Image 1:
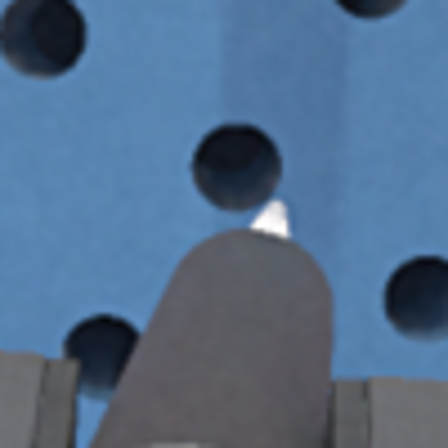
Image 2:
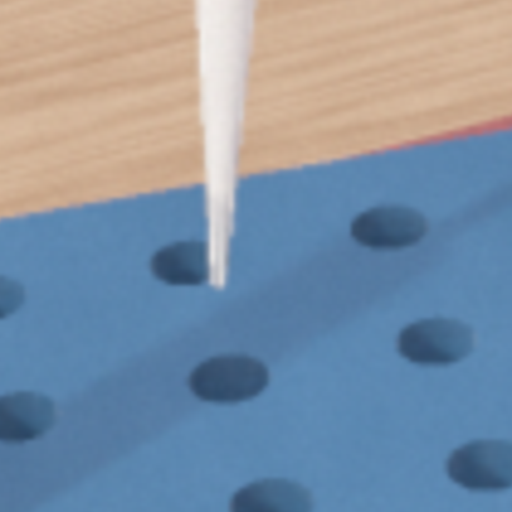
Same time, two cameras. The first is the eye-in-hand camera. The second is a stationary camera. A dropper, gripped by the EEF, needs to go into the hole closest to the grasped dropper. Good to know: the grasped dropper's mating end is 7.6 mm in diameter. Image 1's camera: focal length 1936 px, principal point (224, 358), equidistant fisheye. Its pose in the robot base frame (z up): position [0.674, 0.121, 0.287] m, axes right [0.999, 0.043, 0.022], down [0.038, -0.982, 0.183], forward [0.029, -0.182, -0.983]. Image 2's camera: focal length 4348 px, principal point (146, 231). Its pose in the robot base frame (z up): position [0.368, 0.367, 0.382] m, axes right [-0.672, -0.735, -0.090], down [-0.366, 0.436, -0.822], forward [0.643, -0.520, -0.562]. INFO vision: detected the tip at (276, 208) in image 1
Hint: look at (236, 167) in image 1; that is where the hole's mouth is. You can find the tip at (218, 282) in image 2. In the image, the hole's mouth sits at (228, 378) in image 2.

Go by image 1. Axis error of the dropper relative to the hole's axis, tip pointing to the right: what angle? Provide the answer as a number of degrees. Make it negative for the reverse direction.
5.2
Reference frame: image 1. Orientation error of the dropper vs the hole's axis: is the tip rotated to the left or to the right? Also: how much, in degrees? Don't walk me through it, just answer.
5.2° right
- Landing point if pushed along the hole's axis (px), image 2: (225, 354)
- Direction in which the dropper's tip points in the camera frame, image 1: [0.07, -0.24, 0.97]
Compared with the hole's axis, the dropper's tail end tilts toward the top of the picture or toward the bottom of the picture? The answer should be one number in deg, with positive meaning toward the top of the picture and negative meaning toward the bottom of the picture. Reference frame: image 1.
-3.2
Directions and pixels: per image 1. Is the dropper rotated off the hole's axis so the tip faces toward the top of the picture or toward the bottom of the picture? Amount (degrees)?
3.2° up
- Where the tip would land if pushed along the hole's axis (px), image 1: (271, 197)
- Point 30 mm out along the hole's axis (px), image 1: (245, 195)
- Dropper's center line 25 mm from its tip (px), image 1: (264, 254)
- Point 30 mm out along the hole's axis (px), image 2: (207, 166)
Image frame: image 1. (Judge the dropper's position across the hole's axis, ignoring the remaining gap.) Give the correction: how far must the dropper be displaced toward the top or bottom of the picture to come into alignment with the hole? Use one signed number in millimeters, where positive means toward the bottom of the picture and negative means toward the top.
-3.2 mm
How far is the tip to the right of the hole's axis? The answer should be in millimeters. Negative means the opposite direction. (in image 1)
3.7
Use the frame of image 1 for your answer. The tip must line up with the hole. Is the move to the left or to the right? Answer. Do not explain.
Left
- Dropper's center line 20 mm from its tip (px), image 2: (222, 142)
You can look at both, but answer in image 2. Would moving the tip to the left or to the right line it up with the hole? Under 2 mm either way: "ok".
ok
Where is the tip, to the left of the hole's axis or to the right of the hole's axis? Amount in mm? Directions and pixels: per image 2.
0.1 mm left
